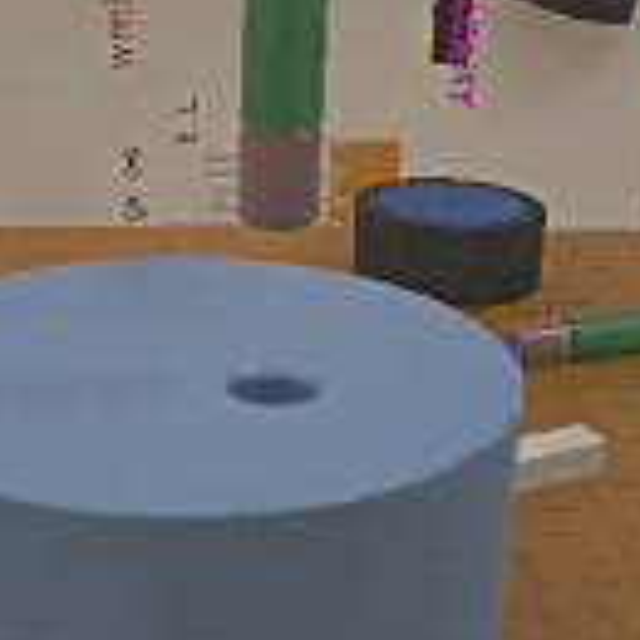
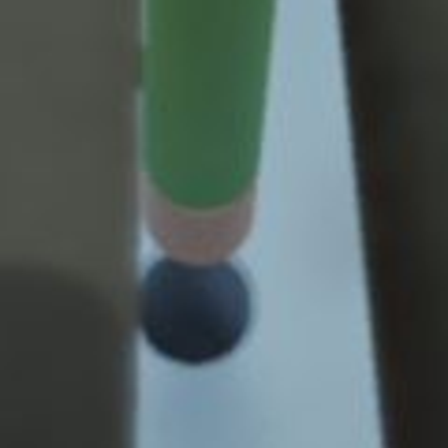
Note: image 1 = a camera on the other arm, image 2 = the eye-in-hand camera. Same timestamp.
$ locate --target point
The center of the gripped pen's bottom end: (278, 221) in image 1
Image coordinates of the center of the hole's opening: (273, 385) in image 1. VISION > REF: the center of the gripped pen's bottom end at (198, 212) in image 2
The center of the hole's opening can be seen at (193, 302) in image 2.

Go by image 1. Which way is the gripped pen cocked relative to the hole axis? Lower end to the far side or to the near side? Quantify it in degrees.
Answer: 0 deg

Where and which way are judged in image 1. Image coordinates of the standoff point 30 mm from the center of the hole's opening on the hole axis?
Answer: (280, 150)

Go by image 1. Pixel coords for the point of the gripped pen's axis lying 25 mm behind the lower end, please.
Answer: (285, 15)

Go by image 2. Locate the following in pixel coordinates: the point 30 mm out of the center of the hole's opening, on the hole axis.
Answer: (200, 170)

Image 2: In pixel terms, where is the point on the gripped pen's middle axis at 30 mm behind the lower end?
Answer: (206, 55)

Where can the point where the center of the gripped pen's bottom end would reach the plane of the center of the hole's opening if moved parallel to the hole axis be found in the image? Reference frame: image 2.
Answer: (193, 303)

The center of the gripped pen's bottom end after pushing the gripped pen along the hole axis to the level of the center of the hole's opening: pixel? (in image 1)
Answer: (273, 385)
